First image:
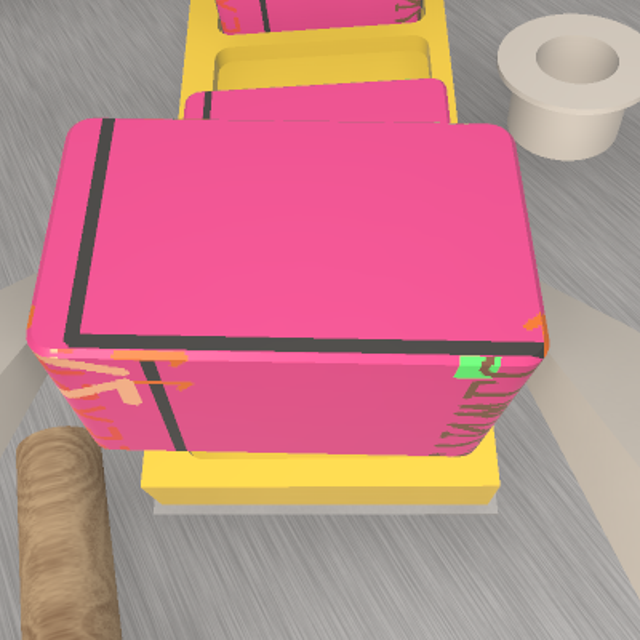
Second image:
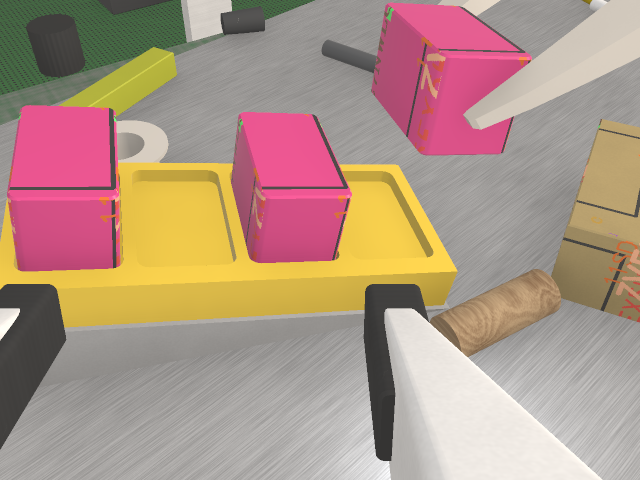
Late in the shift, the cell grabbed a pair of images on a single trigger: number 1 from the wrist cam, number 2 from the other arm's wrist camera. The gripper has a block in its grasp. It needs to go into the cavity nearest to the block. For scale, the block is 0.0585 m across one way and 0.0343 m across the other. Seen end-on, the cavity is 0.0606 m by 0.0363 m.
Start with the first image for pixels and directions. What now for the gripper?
Tilt the block's tail end 6° to the left, pivoting on its leading end. Shift the block 5.7 mm to the right and 11.4 mm further from the camera. Then slide it straight in.
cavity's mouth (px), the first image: [323, 376]
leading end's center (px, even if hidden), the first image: [286, 348]
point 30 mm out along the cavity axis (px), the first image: [314, 322]
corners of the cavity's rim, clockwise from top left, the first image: [195, 306], [454, 298], [470, 457], [183, 459]
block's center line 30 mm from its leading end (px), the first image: [288, 254]
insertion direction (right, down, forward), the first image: [0.11, 0.48, 0.87]
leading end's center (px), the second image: [432, 120]
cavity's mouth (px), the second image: [373, 211]
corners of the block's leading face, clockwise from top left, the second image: [370, 91], [442, 92], [503, 154], [421, 155]
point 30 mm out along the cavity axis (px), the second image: [390, 153]
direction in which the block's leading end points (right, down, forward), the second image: [-0.12, 0.82, 0.56]
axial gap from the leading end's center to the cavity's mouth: 47.8 mm
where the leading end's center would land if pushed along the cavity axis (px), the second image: [402, 215]
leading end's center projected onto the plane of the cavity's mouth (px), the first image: [308, 431]
